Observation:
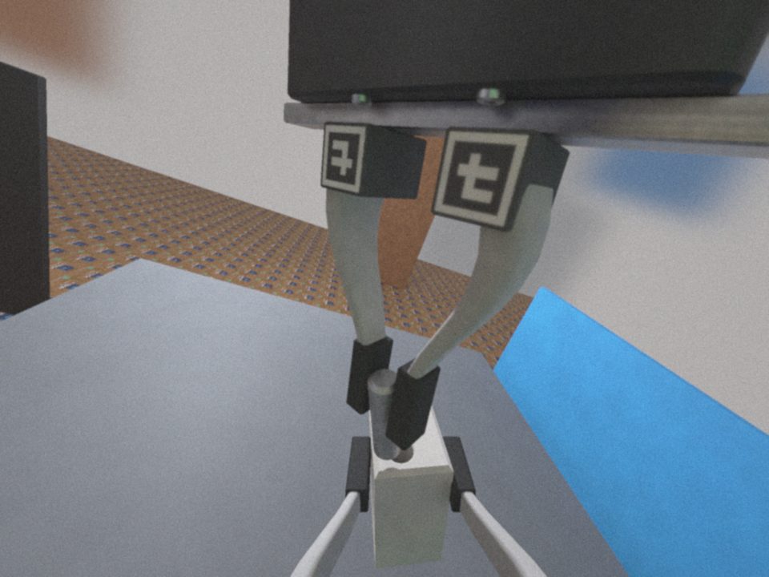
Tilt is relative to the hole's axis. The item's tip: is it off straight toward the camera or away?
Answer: Away, by 9°.

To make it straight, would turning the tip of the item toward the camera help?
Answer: Yes

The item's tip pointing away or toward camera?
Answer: away

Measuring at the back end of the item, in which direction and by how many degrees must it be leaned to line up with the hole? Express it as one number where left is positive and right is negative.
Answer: -2°

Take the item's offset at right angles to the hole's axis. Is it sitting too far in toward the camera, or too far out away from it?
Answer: Too far in toward the camera

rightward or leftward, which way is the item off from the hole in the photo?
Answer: leftward

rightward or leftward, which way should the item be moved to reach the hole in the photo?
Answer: rightward

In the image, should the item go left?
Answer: No
